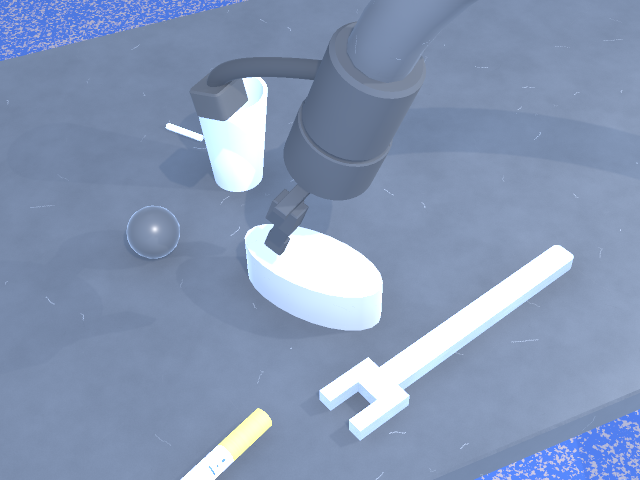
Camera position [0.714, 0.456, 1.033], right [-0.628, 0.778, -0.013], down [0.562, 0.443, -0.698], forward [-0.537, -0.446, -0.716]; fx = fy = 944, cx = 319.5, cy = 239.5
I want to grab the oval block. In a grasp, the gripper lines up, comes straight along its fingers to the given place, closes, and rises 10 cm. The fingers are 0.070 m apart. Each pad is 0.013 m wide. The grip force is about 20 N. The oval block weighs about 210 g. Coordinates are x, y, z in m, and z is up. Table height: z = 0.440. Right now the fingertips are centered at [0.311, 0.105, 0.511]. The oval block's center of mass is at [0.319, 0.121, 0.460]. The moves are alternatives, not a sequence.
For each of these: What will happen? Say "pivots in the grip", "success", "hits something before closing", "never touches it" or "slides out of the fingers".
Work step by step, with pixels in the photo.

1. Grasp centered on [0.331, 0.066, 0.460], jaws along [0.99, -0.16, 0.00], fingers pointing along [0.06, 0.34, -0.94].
Open fingertips: [219, 274] and [284, 233]
Their height above the table: 0.020 m
Way in: clear.
The fingers overlap it by 0.021 m from their tips.
They meet a corner or a slope.
That's too steep for friction to hold.
Answer: slides out of the fingers

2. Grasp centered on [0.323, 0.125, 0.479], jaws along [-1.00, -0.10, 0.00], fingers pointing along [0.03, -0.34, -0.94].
Open fingertips: [288, 293] and [337, 239]
Their height above the table: 0.039 m
Way in: clear.
The fingers overlap it by 0.004 m from their tips.
Width at the pads: 0.058 m
Once gripped, the pads press on it about 10° from head-on.
Weight: about 210 g
Center of mass: [312, 276]
The pads can hold that.
Answer: success

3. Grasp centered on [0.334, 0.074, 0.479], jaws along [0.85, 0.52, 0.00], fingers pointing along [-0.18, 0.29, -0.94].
Open fingertips: [248, 276] and [263, 214]
Their height above the table: 0.039 m
Way in: clear.
The fingers overlap it by 0.003 m from their tips.
They meet a corner or a slope.
That's too steep for friction to hold.
Answer: slides out of the fingers

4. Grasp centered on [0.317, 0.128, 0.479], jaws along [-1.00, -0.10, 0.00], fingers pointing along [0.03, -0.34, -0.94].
Open fingertips: [295, 290] and [344, 236]
Their height above the table: 0.039 m
Way in: clear.
The fingers overlap it by 0.003 m from their tips.
Width at the pads: 0.058 m
Once gripped, the pads press on it about 10° from head-on.
Weight: about 210 g
Center of mass: [312, 276]
The pads can hold that.
Answer: success

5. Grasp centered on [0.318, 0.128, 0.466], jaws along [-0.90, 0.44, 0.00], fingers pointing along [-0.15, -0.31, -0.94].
Open fingertips: [281, 288] and [359, 260]
Their height above the table: 0.026 m
Way in: a finger hits the oval block at [367, 259].
Answer: hits something before closing

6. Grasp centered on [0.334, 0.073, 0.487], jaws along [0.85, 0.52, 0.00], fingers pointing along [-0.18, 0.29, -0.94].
Open fingertips: [246, 268] and [262, 207]
Their height above the table: 0.047 m
Way in: clear.
Between the pads: nothing. They close 0.005 m short of it.
Answer: never touches it
